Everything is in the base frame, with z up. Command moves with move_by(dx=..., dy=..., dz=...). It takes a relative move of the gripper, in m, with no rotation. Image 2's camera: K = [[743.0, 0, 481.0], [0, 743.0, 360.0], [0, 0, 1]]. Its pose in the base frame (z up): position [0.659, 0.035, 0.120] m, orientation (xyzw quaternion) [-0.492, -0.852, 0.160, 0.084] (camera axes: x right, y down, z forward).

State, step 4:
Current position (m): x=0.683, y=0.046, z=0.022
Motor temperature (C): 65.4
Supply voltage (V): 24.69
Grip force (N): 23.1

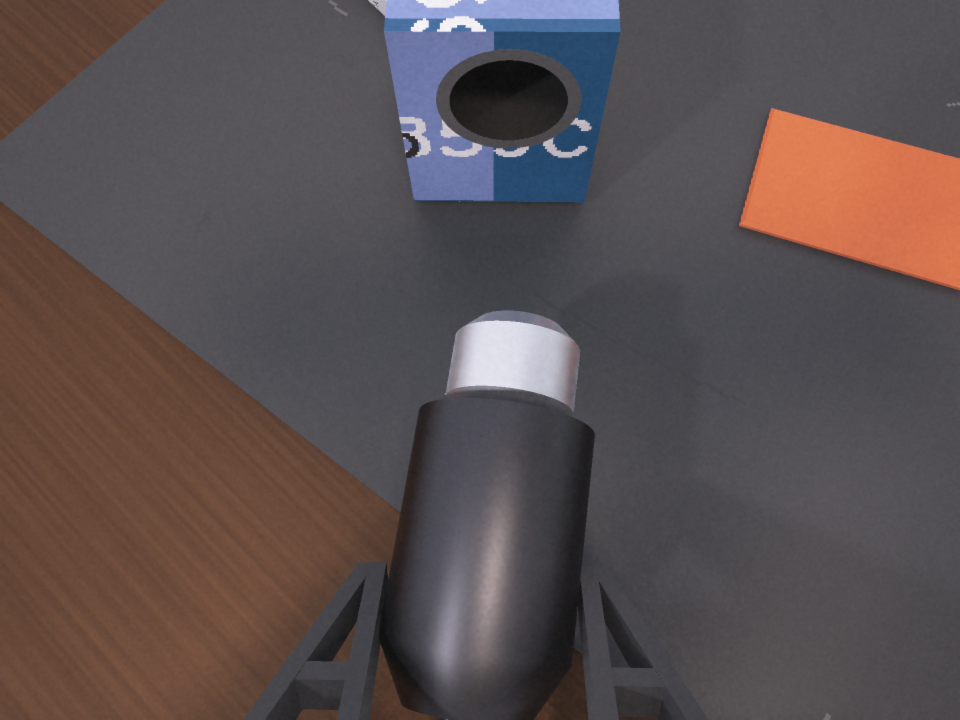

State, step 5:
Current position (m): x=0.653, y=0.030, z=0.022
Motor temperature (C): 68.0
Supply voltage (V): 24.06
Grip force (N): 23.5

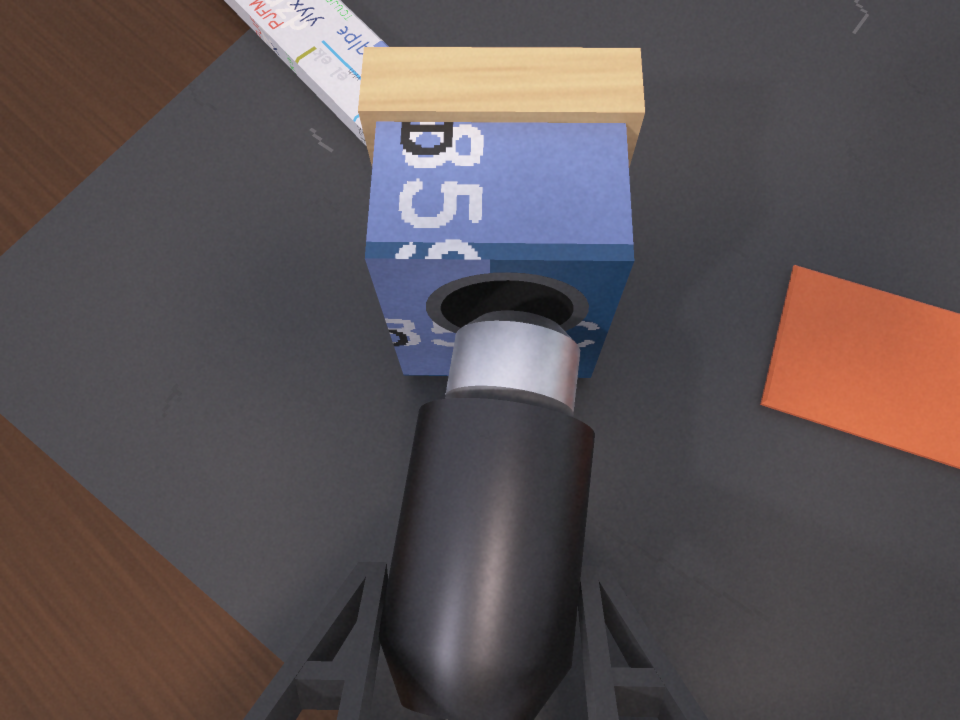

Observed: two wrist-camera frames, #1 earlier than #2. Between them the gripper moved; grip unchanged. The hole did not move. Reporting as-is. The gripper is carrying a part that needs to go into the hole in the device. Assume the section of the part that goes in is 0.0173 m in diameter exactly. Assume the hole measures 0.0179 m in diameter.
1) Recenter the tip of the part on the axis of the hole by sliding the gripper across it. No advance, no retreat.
move_by(dx=0.001, dy=-0.002, dz=0.004)
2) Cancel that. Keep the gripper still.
move_by(dx=0.000, dy=0.000, dz=0.000)
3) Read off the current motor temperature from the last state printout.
68.0 C
